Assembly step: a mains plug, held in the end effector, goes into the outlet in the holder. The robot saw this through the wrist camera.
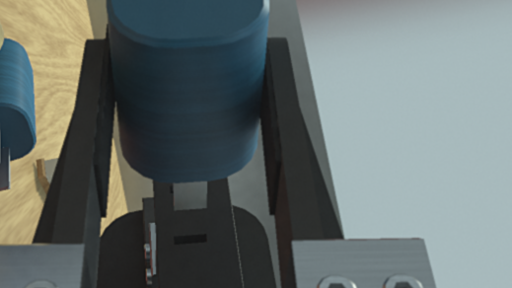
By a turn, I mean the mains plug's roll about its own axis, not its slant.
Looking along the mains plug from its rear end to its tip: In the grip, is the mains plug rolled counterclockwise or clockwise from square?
Counterclockwise
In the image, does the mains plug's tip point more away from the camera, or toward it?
Away
